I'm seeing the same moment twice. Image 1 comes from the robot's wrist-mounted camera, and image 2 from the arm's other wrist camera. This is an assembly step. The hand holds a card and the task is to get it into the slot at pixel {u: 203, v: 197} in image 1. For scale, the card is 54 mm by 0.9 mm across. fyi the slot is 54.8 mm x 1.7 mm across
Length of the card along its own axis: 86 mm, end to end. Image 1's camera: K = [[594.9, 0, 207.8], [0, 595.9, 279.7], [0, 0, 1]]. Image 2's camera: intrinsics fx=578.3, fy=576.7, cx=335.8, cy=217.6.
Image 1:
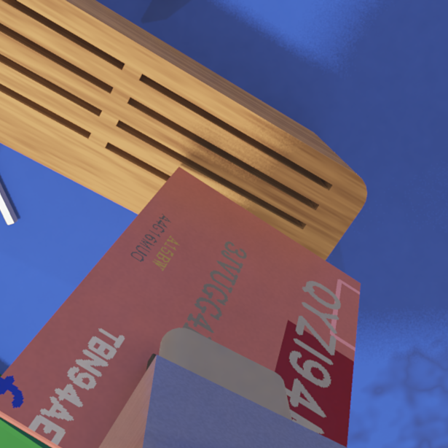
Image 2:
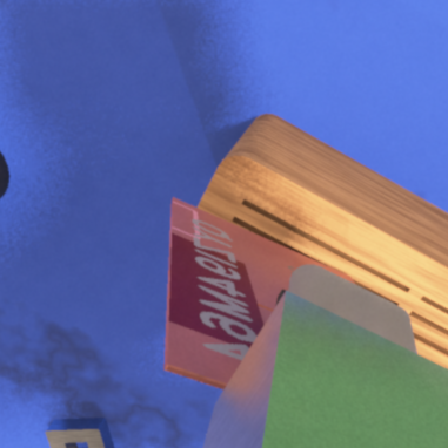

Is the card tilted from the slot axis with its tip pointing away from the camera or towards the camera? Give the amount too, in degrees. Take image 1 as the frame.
Towards, 2°
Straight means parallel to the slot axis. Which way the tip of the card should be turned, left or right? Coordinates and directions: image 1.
It should be turned to the left.
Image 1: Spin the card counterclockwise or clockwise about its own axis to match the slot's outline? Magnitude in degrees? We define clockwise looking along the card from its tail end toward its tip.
0°
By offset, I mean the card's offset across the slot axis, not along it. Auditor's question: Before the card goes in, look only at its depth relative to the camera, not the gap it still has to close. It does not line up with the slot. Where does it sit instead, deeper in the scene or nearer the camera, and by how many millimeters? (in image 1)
Deeper in the scene, 9.6 mm
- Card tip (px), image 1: (270, 226)
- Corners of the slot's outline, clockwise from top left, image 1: (110, 143), (291, 242), (288, 247), (107, 149)
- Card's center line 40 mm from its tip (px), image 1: (235, 315)
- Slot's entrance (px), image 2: (328, 247)
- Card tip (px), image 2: (266, 240)
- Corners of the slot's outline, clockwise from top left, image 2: (246, 200), (408, 287), (405, 291), (243, 205)
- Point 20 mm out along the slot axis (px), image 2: (323, 280)
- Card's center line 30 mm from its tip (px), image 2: (285, 280)
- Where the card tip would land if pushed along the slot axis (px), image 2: (270, 229)
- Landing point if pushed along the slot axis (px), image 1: (266, 216)
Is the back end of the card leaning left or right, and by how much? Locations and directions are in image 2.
Right, 15°
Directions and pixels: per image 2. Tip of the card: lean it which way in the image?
Right
